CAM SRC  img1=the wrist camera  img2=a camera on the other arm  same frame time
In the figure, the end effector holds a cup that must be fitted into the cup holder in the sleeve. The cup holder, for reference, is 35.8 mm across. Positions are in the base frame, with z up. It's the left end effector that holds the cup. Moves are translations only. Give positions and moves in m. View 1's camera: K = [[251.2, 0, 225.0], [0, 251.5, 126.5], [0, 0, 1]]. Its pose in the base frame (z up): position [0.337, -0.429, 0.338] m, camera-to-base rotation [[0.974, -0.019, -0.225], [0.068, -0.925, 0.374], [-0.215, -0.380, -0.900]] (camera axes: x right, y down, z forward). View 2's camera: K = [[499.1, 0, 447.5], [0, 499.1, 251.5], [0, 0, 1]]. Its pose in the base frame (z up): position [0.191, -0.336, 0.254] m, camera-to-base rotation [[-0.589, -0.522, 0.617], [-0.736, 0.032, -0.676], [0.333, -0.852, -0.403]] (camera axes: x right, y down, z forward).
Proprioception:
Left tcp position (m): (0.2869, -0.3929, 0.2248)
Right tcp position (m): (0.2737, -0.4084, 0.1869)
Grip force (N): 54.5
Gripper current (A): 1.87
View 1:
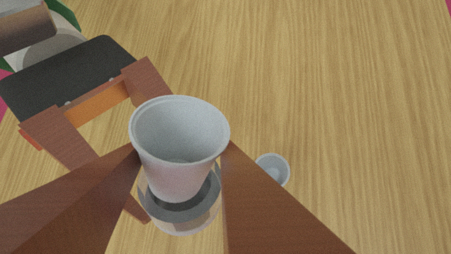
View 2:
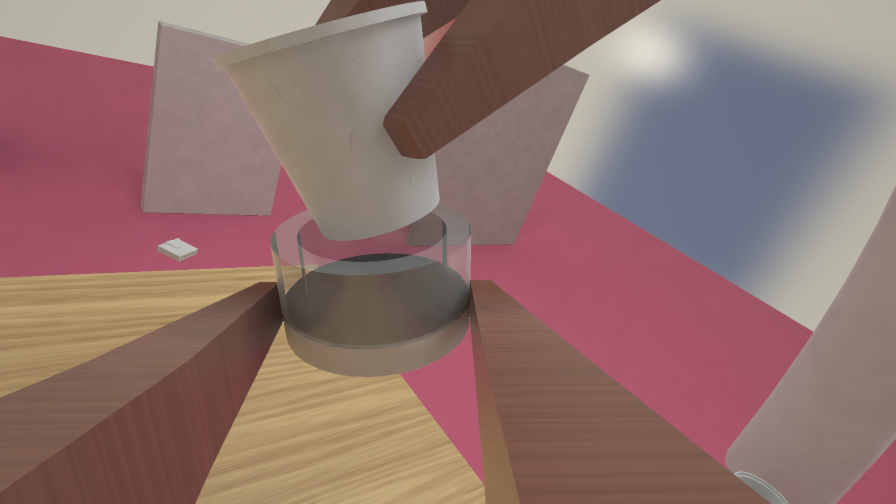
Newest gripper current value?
1.87 A
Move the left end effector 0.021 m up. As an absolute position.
(0.2869, -0.3929, 0.2458)
